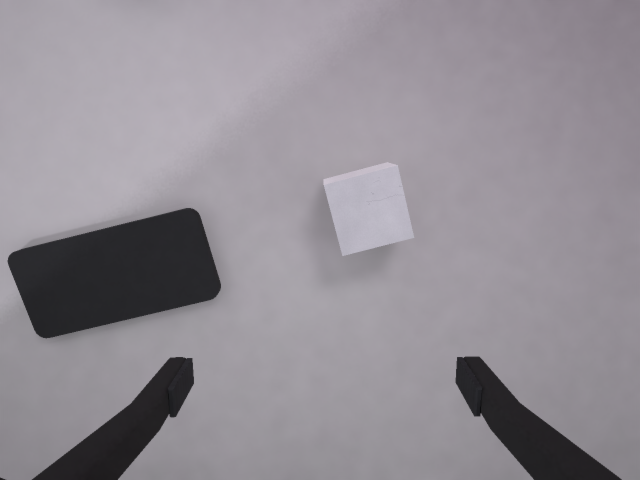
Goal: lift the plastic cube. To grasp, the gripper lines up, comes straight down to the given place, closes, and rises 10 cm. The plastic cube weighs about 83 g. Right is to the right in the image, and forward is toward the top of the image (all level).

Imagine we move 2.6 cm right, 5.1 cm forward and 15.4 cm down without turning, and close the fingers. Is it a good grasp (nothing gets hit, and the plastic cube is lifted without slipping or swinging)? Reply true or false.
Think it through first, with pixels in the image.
Open fingertips: (292, 186) and (433, 185)
Their height above the table: 1.5 cm
Way in: clear.
The fingers overlap it by 3.1 cm from their tips.
Width at the pads: 4.7 cm
Once gripped, the pads press on it about 5° from head-on.
Weight: about 83 g
Center of mass: (366, 206), 1.5 cm horizontally from the middle of where it's gripped
The pads can hold that.
Answer: true
